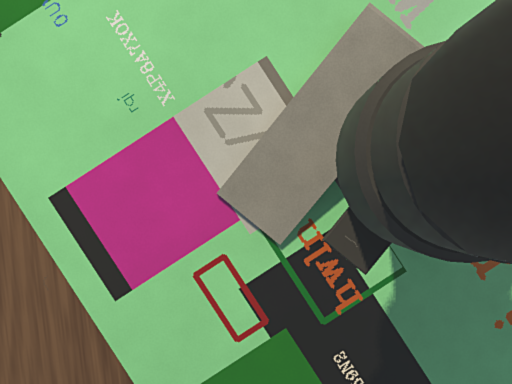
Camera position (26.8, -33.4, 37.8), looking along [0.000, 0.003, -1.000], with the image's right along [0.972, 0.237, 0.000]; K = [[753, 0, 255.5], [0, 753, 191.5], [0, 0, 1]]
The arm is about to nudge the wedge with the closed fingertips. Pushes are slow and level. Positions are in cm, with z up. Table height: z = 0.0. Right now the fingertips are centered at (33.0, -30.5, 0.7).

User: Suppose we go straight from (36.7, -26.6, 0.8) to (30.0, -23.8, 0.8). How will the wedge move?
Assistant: It slides, and turns counterclockwise by about 35° (seen from above).
